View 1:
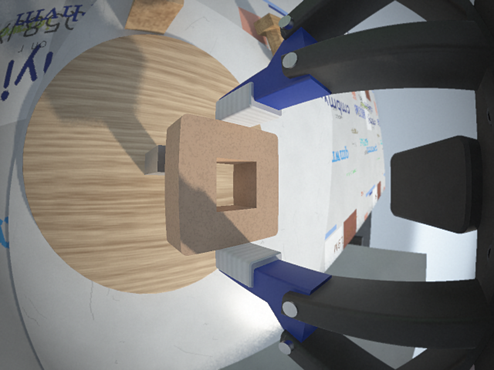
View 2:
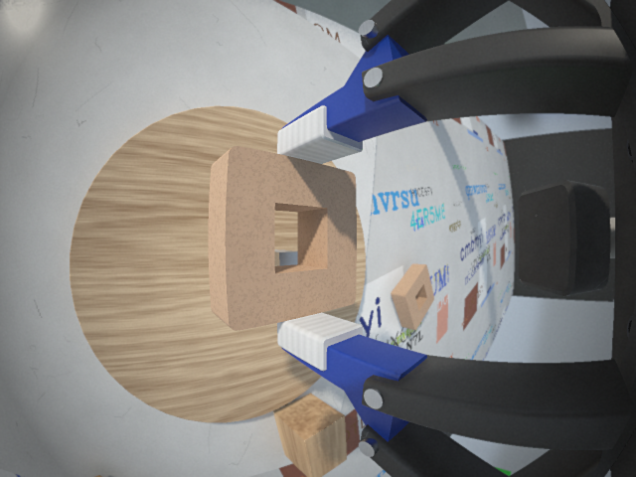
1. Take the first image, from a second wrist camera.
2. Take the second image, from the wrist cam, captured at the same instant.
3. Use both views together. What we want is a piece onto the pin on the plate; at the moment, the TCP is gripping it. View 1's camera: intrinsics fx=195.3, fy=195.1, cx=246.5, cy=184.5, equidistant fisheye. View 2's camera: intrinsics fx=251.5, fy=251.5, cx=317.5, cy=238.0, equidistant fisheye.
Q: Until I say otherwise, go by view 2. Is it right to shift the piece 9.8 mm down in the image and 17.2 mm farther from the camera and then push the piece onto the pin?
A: Yes. It's already straight, so go ahead.
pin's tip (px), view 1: [170, 159]
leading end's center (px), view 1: [215, 184]
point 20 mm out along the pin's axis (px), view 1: [188, 152]
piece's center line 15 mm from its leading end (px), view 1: [237, 184]
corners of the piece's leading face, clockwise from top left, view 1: [166, 125], [254, 140], [254, 229], [166, 244]
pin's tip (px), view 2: [292, 266]
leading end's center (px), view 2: [275, 238]
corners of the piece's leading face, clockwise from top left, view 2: [211, 161], [326, 180], [326, 296], [211, 315]
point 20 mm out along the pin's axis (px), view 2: [323, 271]
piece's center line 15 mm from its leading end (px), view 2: [302, 238]
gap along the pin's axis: 14.1 mm
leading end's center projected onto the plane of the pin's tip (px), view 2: [257, 238]
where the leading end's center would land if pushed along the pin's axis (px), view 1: [200, 184]

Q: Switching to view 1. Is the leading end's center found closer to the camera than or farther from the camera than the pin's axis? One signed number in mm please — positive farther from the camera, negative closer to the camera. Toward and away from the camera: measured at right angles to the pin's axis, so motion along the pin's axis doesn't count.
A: 14.0

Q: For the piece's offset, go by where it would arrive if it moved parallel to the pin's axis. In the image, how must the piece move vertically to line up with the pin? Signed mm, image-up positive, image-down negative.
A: +14.0 mm

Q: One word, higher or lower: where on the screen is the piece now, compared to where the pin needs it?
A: lower
